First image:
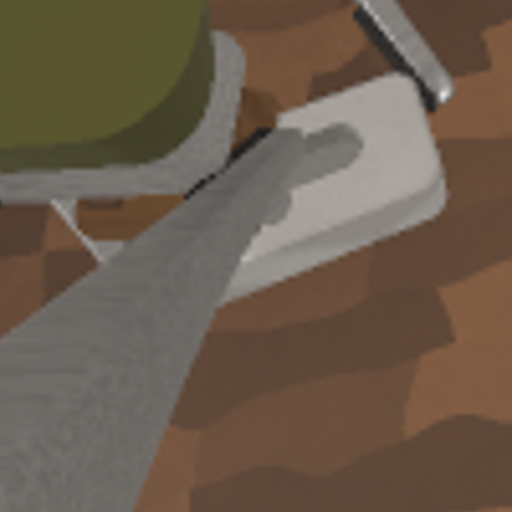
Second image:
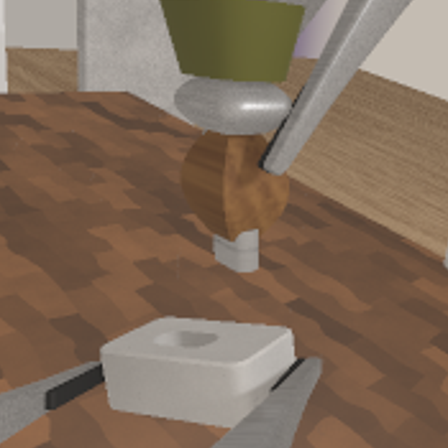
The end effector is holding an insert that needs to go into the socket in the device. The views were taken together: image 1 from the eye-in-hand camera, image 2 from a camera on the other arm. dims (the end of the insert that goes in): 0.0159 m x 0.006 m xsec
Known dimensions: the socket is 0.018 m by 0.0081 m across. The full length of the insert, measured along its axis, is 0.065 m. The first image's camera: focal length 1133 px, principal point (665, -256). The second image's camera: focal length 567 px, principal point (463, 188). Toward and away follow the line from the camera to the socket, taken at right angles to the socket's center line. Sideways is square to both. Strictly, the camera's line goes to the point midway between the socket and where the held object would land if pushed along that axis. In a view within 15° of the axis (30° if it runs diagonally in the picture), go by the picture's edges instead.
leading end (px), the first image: (240, 207)
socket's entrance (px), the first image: (308, 158)
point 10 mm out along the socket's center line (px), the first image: (298, 136)
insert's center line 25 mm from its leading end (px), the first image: (171, 155)
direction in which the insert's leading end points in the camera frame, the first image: [0.06, 0.60, 0.80]
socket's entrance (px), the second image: (185, 338)
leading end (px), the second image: (236, 263)
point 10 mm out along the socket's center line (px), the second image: (179, 301)
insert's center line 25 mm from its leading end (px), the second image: (234, 169)
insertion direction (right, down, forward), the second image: [0.06, 0.98, 0.16]
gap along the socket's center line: 1.7 cm
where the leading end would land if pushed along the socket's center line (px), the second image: (244, 325)
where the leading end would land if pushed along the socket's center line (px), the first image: (263, 241)

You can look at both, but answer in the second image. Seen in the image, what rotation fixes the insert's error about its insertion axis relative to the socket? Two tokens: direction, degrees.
anticlockwise 22

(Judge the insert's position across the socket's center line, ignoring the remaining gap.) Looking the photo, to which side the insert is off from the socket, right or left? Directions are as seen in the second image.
Right

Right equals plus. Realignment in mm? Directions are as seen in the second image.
-14 mm

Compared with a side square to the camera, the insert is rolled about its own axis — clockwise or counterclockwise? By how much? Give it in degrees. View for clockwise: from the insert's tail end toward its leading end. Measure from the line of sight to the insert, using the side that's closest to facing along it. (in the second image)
28 degrees counterclockwise

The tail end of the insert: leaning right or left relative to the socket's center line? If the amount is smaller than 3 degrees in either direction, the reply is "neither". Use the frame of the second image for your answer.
right

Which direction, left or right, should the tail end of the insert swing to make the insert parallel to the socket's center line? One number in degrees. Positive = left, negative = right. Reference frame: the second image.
5

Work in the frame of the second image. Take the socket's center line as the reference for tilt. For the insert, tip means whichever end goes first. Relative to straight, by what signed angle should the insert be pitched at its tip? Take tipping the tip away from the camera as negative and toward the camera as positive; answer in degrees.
+6°

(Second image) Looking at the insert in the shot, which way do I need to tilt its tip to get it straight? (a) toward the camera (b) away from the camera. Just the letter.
a

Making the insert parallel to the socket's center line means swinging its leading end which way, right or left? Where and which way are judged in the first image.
left

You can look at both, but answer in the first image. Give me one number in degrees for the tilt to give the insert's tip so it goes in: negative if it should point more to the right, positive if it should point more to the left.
+8°

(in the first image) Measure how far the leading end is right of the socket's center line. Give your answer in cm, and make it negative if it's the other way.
-1.2

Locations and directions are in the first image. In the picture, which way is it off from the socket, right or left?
left
